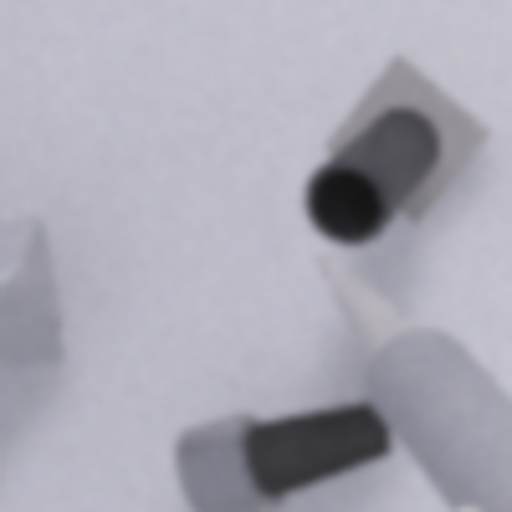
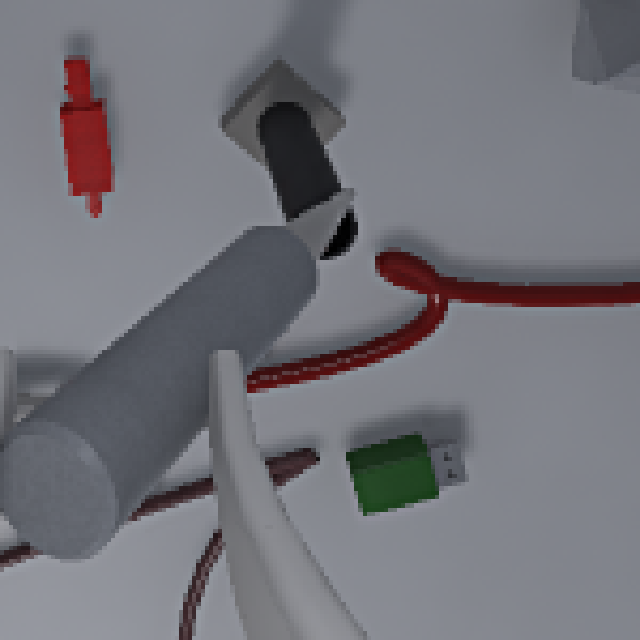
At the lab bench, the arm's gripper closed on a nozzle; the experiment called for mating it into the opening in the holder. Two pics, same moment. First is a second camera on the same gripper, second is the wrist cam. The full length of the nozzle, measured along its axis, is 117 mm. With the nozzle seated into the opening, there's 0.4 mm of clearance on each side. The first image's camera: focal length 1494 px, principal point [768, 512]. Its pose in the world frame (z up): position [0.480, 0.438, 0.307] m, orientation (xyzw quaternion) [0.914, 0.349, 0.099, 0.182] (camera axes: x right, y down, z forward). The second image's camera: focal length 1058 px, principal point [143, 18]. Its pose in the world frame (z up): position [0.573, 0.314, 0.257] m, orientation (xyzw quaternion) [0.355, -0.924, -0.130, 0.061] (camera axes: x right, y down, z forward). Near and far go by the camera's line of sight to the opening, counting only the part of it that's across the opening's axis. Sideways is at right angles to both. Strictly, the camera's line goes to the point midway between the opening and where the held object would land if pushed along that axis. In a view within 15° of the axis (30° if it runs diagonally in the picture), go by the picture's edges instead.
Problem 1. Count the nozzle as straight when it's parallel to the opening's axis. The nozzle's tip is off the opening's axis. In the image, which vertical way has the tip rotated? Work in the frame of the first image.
Up
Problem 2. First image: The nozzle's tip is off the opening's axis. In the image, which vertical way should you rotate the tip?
Down
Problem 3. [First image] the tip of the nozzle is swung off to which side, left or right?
left
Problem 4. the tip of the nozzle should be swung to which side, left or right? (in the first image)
right
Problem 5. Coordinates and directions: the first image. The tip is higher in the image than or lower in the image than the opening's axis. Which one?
Lower
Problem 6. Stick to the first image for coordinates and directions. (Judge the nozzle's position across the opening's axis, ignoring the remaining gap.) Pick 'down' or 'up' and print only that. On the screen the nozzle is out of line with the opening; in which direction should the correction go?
up
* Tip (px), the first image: [322, 258]
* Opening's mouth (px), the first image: [346, 203]
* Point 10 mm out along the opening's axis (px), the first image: [333, 217]
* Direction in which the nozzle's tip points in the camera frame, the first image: [-0.50, -0.47, 0.72]
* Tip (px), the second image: [350, 192]
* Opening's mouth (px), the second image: [324, 230]
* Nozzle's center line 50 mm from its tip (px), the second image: [267, 276]
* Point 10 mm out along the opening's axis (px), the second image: [333, 255]
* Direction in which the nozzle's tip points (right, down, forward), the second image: [0.44, -0.12, 0.89]
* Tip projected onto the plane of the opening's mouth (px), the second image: [349, 191]
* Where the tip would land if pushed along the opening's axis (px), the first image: [323, 257]
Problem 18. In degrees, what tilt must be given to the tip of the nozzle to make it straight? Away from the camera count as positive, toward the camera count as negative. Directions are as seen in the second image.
-19.5°
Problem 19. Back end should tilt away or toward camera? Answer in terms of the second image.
away
